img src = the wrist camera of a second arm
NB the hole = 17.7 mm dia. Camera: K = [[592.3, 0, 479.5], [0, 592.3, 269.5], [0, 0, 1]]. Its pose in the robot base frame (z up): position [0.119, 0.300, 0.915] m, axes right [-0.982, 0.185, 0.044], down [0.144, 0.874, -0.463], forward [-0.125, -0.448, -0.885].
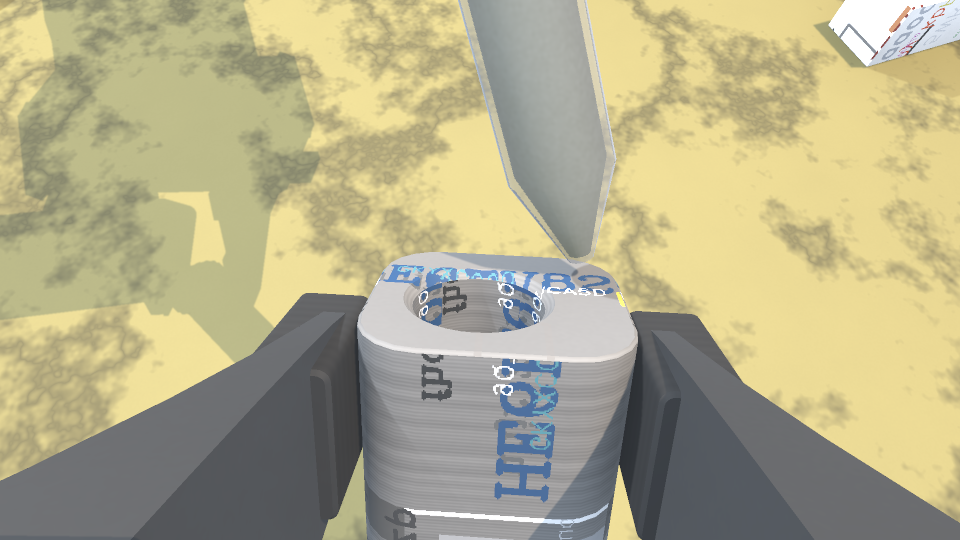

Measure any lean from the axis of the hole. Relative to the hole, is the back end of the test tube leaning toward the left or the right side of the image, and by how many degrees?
Toward the left side, 17 degrees

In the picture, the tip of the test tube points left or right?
right

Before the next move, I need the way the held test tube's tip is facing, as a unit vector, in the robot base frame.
[-0.19, 0.63, -0.75]

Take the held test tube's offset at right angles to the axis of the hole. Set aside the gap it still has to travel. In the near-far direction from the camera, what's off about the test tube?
It's too far from the camera.

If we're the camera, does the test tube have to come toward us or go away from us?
toward us

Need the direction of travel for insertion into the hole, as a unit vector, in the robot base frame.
[0.12, 0.63, -0.76]

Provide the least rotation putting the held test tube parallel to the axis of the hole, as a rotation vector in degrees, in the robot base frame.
[0, -14, -12]

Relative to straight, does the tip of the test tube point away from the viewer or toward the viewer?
away

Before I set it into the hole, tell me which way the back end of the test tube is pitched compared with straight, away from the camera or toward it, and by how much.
Toward the camera by 5°

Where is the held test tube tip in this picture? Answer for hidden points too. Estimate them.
[580, 257]

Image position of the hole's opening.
[479, 296]

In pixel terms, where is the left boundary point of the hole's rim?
[414, 291]

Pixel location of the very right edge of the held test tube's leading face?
[593, 255]

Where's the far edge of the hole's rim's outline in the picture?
[486, 272]

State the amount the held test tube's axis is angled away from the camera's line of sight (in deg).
65

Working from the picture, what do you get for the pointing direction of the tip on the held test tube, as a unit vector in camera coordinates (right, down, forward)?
[0.27, 0.87, 0.40]

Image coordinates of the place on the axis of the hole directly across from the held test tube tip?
[480, 275]

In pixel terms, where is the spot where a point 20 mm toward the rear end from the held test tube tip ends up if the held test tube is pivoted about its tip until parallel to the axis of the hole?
[596, 115]

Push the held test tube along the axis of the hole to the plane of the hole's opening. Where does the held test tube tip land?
[578, 277]

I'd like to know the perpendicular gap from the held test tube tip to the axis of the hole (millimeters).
16.6
